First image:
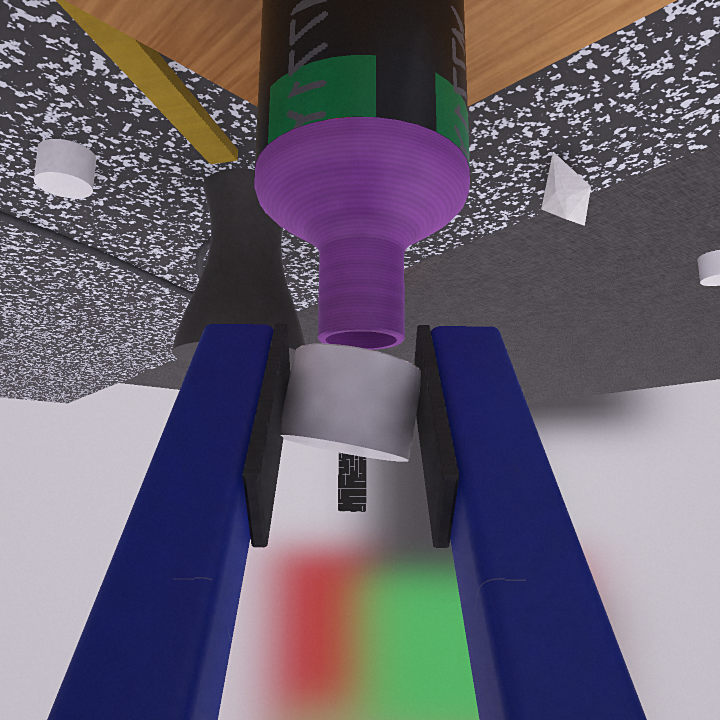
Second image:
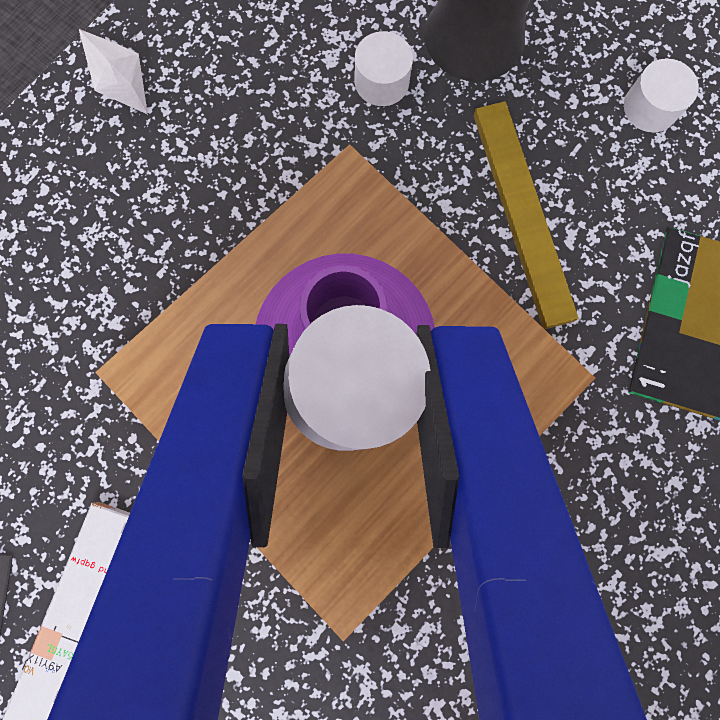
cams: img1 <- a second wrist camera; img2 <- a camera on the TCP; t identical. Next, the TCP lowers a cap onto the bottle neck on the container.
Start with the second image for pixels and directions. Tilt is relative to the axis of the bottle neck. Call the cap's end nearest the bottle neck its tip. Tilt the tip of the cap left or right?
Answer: Right
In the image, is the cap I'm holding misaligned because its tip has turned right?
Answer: No
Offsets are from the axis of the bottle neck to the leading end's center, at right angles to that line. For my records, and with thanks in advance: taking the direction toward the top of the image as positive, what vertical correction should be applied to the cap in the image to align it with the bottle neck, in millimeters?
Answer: +17.4 mm
